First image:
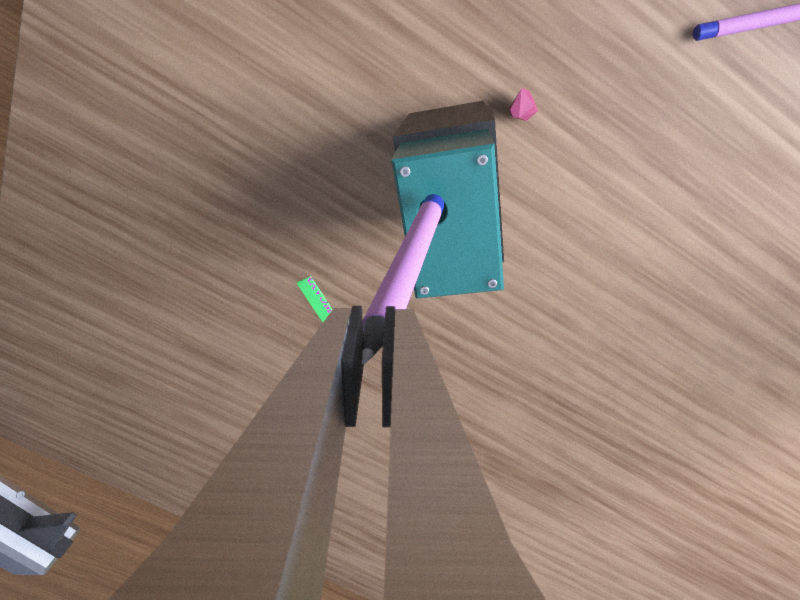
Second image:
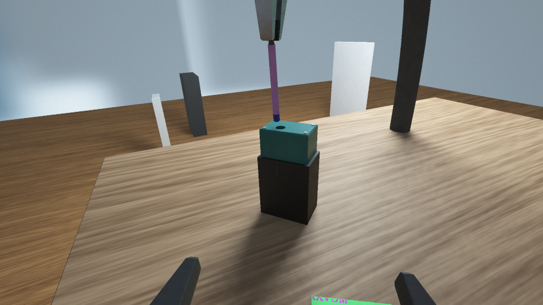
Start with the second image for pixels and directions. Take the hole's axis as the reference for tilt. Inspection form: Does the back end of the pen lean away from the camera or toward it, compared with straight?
The back end leans 5° toward the camera.
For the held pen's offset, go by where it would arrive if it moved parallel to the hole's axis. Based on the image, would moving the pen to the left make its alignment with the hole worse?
Yes
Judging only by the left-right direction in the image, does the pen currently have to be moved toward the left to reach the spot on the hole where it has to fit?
No
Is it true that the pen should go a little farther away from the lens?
No
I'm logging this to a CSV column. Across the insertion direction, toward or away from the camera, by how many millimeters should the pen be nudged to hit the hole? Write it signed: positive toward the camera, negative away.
4.2
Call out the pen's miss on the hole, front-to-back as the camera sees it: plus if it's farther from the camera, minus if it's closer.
+4.2 mm
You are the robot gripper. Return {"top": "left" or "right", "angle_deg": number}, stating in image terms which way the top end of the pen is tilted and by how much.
{"top": "left", "angle_deg": 2}
